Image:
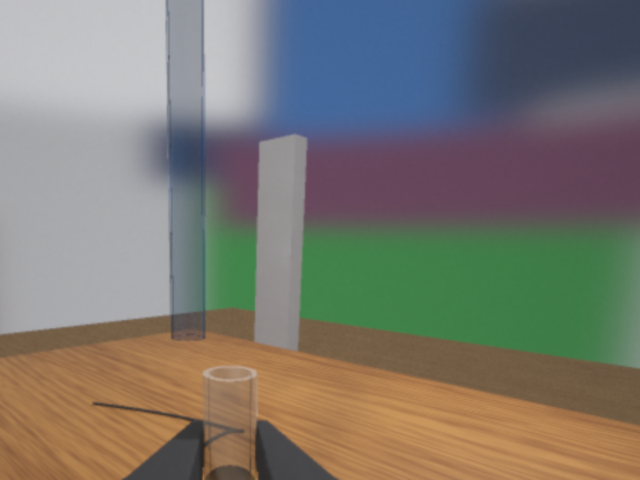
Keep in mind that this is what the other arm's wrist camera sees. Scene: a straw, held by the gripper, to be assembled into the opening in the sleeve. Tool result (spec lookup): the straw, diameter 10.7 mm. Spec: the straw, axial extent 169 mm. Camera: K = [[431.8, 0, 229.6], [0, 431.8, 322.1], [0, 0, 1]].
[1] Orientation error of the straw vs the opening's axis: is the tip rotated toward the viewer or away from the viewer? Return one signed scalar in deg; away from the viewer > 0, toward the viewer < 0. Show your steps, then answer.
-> If it were straight, the straw would be seen about 79° from end-on
It's seen about 80° from end-on
Its back end leans 80 - 79 = 1° away from the viewer, so its tip points toward the viewer
So: -1

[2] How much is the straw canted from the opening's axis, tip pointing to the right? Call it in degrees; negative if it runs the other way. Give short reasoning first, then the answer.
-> Tip at [188, 337]
50 mm back along its center line: [186, 169]
If it were straight, that would be at [185, 168]
The difference has a component of 0.8 px to the right
At about 3.45 px/mm, that's 0.8 / 3.45 = 0.2 mm
Its back end leans asin(0.2 / 50) = 0° that way
So: 0

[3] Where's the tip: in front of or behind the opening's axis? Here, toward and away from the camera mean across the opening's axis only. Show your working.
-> Tip at [188, 337], opening at [230, 373]
Gap along the axis ≈ 7.5 mm
Pushed straight in, it lands at [188, 361]
Its miss has a component of 12.4 px away from the viewer
Scale that way ≈ 0.89 px/mm
Offset = 12.4 / 0.89 = 13.9 mm
So: Behind
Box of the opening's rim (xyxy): [208, 367, 251, 379]
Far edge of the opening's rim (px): [229, 367]
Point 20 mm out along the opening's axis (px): [230, 302]
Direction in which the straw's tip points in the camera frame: [0.00, 0.99, 0.15]
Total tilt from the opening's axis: 1 deg
